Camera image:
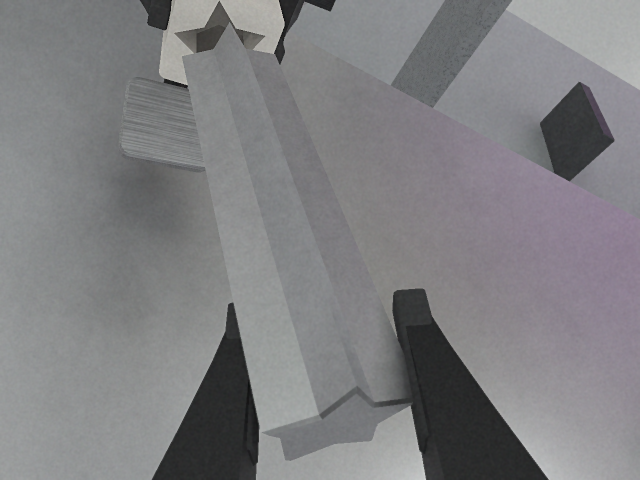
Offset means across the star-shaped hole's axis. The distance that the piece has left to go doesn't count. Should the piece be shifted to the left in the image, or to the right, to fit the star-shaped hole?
It should be shifted to the left.
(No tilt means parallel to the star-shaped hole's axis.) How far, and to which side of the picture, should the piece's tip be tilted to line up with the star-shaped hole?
7° to the right
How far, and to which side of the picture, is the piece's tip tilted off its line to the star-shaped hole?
7° to the left
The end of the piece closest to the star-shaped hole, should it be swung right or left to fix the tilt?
It should be swung right.
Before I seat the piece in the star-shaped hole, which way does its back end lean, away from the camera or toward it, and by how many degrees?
Away from the camera, by 3 degrees.
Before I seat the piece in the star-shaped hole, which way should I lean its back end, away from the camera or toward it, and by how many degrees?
Toward the camera, by 3 degrees.
